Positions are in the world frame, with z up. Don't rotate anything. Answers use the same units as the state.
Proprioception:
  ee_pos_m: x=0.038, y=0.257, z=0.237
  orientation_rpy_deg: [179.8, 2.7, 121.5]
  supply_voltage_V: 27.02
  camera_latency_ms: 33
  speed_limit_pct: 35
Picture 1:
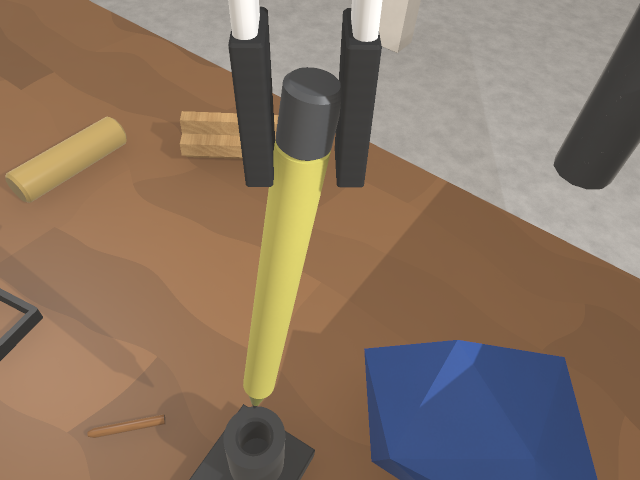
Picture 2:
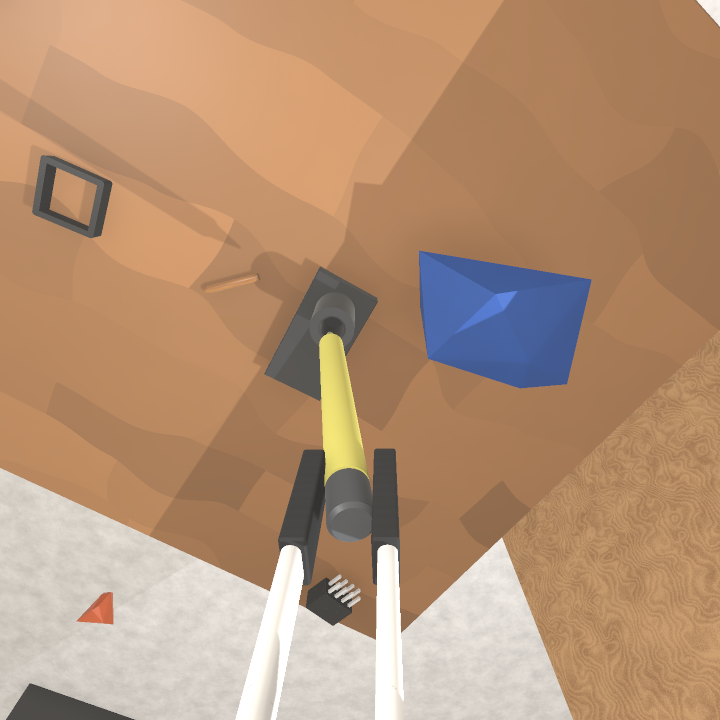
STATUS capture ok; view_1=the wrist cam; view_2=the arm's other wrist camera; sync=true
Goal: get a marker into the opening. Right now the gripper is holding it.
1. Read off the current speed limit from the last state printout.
35%

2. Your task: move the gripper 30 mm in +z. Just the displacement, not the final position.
x=0.000, y=0.000, z=0.030
